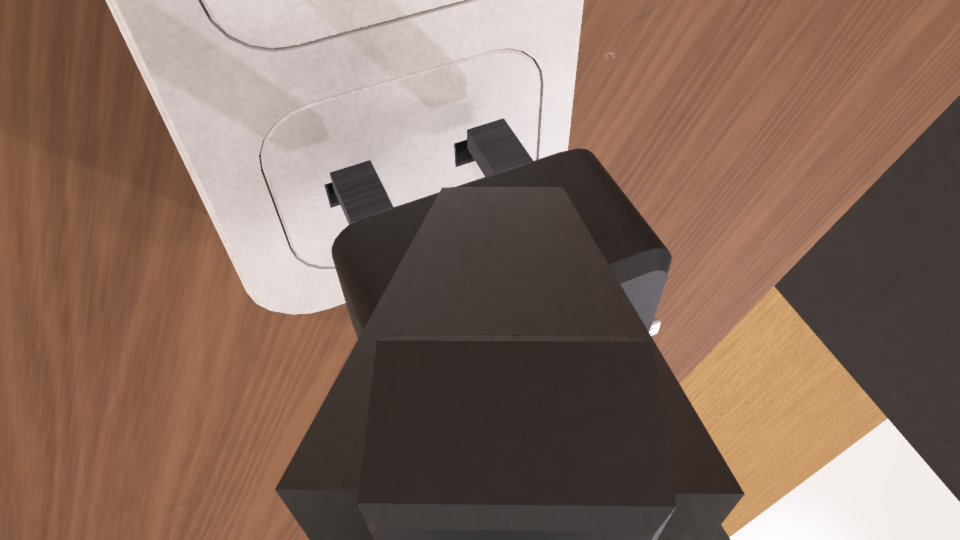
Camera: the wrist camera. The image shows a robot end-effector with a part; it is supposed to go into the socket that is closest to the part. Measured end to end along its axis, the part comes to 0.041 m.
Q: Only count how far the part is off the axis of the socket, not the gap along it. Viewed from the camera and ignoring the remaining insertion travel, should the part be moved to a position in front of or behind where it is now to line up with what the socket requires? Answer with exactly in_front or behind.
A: behind
